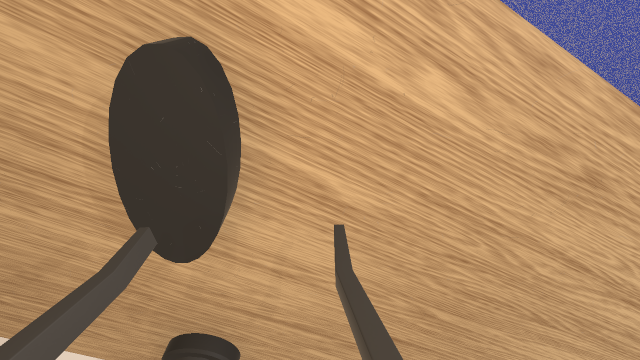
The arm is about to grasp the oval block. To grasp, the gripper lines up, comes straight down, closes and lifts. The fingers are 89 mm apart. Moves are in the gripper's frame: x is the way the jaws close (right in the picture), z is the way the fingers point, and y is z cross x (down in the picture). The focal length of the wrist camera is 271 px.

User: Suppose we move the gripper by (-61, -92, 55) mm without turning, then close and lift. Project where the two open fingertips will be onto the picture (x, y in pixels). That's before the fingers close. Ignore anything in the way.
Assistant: (18, 17) and (199, 10)

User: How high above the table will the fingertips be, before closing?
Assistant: 16 mm

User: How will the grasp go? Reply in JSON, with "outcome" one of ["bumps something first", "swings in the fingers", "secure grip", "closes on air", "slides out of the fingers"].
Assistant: {"outcome": "closes on air"}

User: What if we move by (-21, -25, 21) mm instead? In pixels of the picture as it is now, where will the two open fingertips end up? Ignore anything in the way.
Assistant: (116, 172) and (289, 168)

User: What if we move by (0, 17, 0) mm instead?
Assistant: (165, 258) and (334, 256)

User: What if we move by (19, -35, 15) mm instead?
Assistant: (183, 157) and (375, 152)

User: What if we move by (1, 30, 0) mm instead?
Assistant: (175, 274) and (337, 272)
